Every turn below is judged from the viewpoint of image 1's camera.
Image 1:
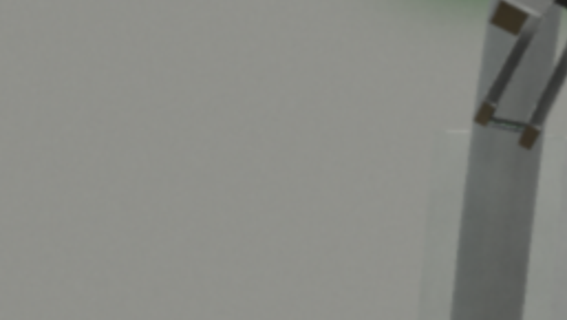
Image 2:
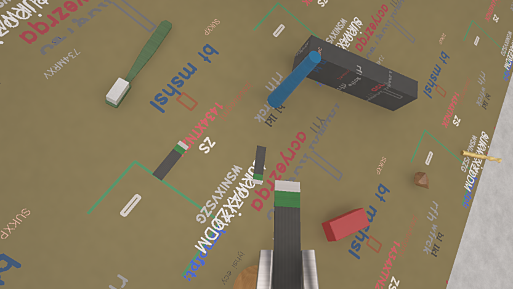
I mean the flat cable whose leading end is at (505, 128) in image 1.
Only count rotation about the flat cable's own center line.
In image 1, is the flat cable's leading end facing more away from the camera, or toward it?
Toward

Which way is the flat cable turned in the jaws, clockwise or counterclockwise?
Counterclockwise
